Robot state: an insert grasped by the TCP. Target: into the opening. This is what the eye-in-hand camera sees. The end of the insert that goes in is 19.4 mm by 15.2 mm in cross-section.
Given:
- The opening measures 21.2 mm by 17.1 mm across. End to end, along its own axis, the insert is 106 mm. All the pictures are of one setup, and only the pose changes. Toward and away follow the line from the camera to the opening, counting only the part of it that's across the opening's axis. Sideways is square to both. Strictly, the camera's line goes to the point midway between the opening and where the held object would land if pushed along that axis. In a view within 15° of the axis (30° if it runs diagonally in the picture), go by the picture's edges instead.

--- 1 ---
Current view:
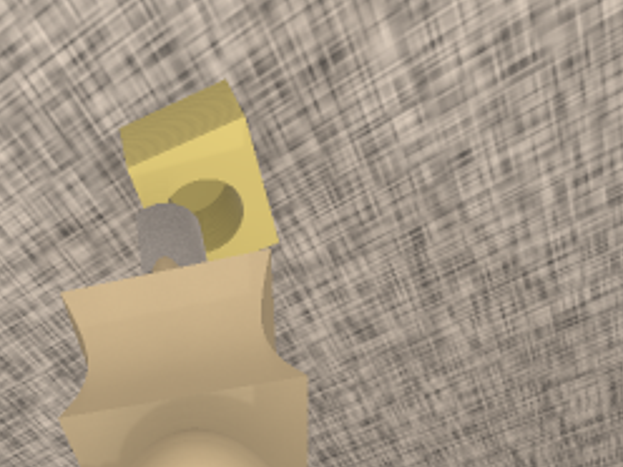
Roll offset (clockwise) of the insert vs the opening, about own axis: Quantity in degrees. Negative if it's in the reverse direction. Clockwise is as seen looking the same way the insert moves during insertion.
9

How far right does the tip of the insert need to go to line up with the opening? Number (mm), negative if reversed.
10

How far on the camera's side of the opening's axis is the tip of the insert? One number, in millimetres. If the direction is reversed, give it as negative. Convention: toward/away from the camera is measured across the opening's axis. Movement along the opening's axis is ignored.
0

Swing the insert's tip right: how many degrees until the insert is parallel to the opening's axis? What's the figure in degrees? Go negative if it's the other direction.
-4

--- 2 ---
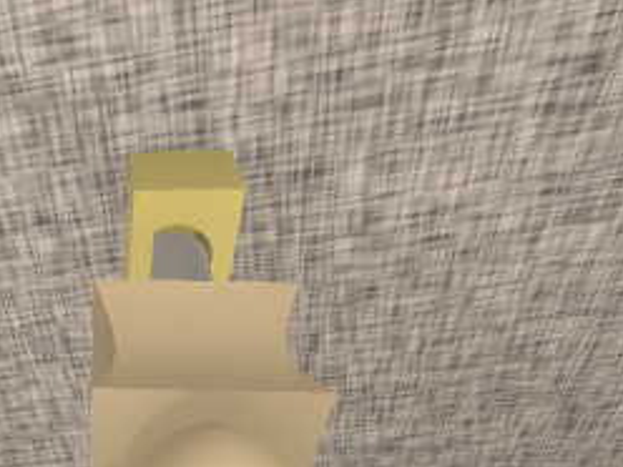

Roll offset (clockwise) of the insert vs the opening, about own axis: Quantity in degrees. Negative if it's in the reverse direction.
0

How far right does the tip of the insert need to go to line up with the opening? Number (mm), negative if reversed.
1

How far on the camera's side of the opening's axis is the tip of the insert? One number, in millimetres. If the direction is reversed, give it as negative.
5

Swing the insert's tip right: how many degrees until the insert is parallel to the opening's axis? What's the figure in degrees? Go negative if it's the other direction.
-2

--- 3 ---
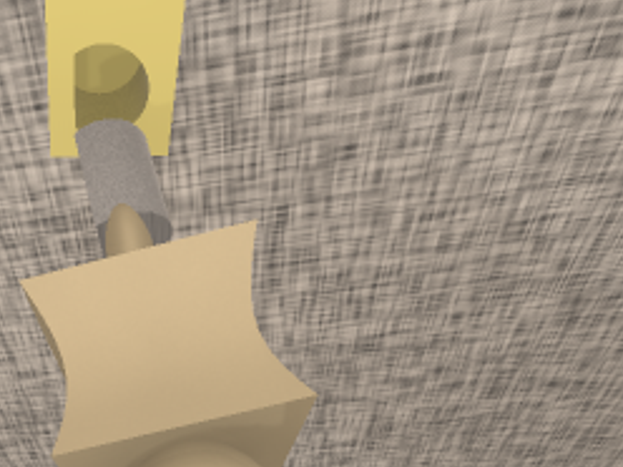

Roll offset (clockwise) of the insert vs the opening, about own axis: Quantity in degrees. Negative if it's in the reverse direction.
-11

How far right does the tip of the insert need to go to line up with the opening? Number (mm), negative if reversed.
1

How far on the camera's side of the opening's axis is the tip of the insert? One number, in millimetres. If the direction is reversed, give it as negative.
-6

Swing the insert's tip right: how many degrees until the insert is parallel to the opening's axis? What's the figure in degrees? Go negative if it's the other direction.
9

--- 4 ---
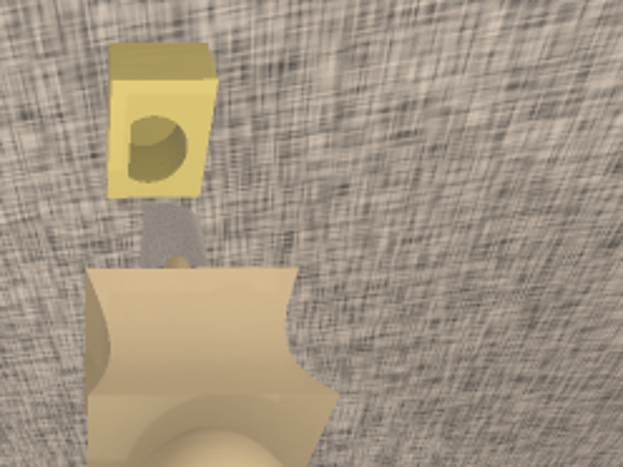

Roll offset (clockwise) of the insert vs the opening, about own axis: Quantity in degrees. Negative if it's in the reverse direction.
0

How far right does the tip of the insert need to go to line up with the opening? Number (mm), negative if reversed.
0

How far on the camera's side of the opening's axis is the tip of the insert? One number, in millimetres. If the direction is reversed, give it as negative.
0

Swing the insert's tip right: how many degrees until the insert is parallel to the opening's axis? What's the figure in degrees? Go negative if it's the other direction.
0

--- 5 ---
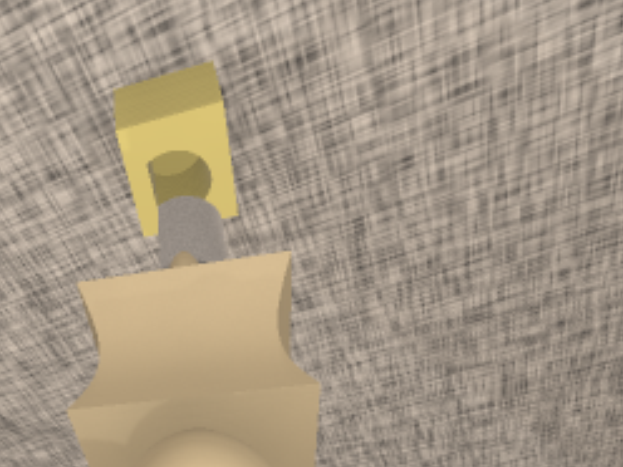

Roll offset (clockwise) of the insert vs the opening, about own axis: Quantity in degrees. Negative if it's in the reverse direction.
3

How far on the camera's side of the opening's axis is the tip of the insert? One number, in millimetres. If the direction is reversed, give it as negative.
7

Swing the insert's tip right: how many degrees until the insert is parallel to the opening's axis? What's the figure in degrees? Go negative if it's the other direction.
-3

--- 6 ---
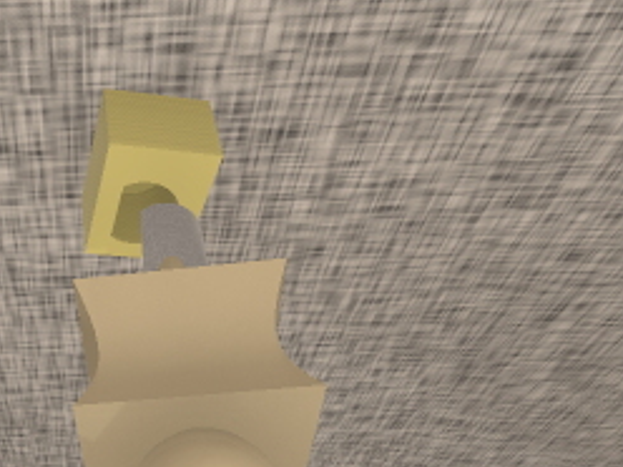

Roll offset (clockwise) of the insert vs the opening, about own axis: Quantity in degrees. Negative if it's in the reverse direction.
-16

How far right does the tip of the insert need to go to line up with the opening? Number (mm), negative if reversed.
-5

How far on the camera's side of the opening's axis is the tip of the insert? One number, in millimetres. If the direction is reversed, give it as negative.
3

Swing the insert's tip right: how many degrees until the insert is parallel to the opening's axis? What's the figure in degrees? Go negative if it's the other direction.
-1

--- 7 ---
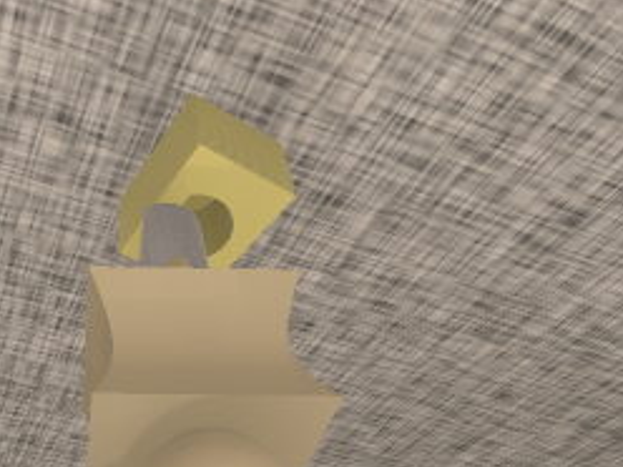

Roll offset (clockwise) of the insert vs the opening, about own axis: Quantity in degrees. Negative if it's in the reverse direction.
-26

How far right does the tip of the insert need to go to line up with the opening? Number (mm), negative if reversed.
7

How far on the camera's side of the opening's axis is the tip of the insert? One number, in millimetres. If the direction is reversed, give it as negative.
2

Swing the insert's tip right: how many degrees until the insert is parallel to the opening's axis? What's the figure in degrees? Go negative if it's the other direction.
2

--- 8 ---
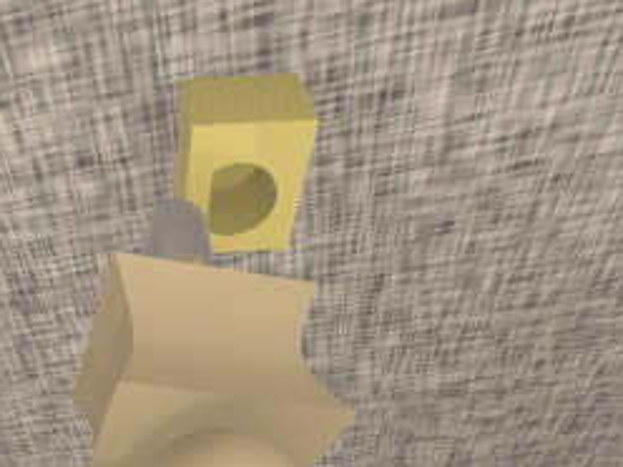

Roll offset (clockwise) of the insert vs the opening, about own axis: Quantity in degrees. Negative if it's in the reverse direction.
13

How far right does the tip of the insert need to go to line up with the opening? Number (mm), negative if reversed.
17

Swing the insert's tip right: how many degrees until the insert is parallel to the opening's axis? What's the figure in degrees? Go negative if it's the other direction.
-1
